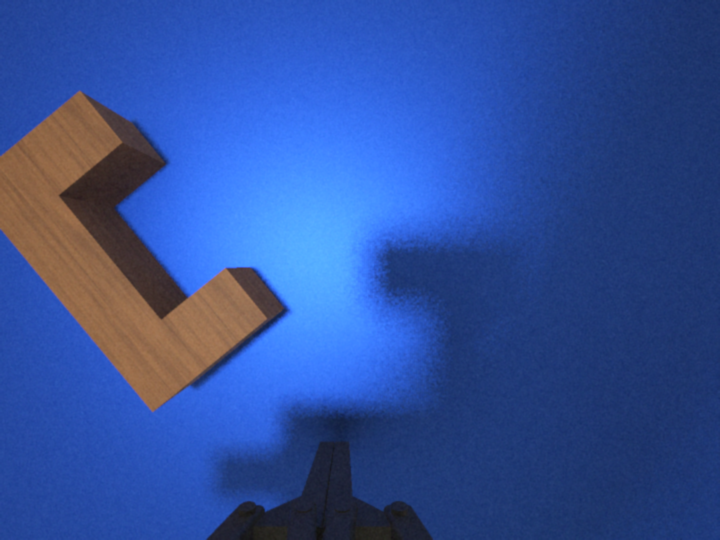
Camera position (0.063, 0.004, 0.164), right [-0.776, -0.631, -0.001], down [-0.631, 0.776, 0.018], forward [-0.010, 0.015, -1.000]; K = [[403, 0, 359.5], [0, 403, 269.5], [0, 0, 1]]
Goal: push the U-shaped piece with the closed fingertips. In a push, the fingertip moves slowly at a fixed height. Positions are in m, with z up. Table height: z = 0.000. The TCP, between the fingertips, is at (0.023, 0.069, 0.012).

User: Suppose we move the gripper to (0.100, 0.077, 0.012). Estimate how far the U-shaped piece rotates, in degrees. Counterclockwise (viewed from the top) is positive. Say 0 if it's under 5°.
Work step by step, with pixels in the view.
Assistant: The push goes from (334, 459) to (161, 350).
In the view, it goes mostly left.
The center of mass is at (130, 261). Projected to the push's height, it's at (135, 261).
The push's line passes below the center of mass.
Pushing left, below the center of mass, turns it clockwise.
Answer: -12

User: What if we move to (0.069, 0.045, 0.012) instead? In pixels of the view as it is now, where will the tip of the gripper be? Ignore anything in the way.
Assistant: (279, 336)
